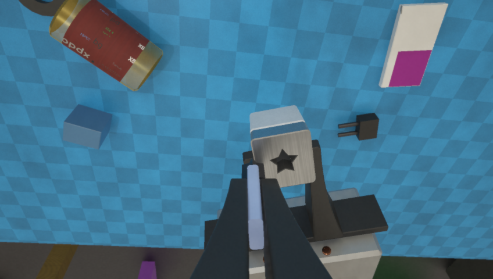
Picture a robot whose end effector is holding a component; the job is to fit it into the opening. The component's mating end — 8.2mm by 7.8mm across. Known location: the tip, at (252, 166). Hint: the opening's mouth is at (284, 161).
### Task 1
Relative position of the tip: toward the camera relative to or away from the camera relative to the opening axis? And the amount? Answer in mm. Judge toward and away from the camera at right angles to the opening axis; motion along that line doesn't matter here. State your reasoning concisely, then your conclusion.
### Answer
Tip at (252, 166), opening at (284, 161)
Gap along the axis ≈ 0.2 mm
Pushed straight in, it lands at (252, 166)
Its miss has a component of 0.3 px away from the camera
Scale that way ≈ 2.32 px/mm
Offset = 0.3 / 2.32 = 0.1 mm
Final answer: Away, 0.1 mm

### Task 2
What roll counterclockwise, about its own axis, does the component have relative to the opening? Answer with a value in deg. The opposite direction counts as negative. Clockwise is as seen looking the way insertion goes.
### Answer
-7

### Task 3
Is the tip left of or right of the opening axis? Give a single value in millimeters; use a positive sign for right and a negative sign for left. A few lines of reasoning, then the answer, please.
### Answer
Tip at (252, 166), opening at (284, 161)
Gap along the axis ≈ 0.2 mm
Pushed straight in, it lands at (252, 166)
Its miss has a component of 31.7 px left
Scale that way ≈ 2.63 px/mm
Offset = 31.7 / 2.63 = 12.1 mm
Final answer: -12.1

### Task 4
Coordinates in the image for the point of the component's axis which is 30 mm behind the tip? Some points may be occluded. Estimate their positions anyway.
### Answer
(255, 217)

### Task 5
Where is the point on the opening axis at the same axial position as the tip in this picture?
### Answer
(284, 162)
